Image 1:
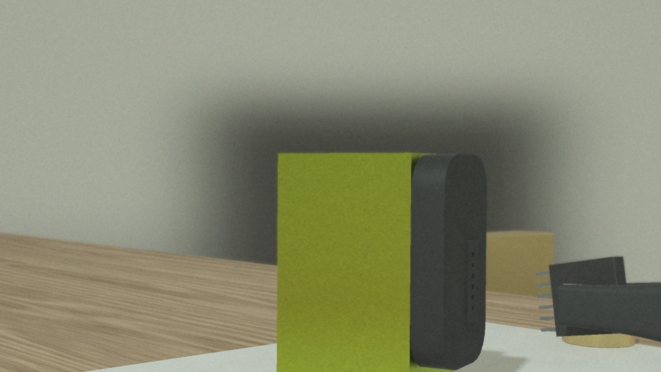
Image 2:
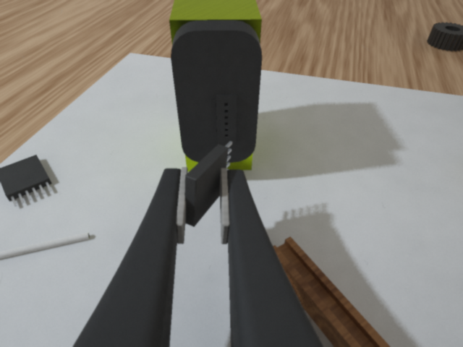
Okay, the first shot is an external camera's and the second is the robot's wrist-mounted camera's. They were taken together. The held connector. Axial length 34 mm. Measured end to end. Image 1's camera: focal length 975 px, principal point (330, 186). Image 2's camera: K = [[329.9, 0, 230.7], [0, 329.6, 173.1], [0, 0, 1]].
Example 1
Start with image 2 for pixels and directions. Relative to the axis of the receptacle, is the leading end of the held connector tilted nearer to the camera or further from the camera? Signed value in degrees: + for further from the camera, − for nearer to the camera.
13
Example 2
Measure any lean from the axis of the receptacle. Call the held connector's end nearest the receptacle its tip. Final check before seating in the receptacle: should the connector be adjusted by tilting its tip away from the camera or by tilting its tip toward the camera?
It should be adjusted by tilting its tip 13° toward the camera.
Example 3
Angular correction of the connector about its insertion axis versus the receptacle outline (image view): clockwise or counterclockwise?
counterclockwise
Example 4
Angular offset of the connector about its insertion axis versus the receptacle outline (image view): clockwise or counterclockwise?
clockwise
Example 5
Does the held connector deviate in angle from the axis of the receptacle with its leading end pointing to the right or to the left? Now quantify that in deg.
right, 26 degrees
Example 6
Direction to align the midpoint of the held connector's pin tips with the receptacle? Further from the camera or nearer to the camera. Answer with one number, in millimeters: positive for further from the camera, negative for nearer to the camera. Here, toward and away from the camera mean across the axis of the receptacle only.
-5
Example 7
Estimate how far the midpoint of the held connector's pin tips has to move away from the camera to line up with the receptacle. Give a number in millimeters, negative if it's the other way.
-5
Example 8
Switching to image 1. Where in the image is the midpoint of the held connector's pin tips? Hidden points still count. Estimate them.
(539, 302)
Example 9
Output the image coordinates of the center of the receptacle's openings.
(473, 281)
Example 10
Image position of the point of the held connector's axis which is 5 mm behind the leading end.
(550, 301)
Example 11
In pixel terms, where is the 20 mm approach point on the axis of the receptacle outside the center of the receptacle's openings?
(532, 285)
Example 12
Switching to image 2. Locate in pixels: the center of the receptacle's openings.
(226, 120)
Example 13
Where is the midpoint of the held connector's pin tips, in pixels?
(229, 160)
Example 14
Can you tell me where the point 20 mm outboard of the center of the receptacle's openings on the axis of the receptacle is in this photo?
(228, 147)
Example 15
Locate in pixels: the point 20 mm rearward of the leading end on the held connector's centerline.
(207, 183)
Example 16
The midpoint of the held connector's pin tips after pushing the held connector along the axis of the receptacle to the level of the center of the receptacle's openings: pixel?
(227, 129)
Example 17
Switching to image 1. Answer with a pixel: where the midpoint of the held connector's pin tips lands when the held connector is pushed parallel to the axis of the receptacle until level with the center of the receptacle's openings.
(473, 297)
